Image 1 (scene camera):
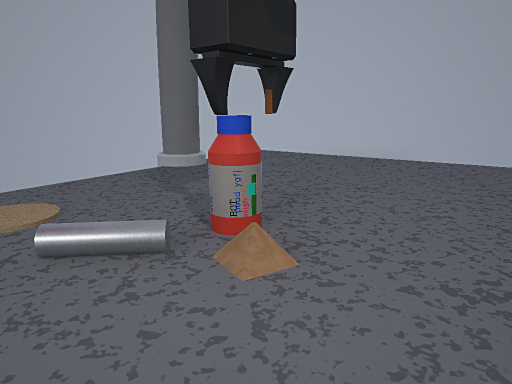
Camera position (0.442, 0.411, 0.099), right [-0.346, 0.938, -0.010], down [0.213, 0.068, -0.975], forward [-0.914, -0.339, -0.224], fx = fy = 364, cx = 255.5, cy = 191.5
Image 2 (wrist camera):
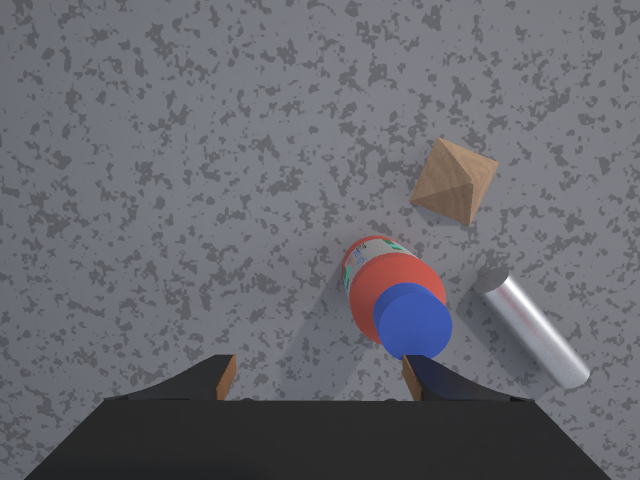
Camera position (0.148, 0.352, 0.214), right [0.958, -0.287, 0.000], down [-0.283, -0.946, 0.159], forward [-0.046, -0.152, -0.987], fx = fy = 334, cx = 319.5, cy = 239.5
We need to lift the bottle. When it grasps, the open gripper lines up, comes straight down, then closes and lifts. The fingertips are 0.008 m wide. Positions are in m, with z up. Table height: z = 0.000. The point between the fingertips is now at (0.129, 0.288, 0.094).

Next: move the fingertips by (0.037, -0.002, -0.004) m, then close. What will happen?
It's held firmly, and lifts cleanly.
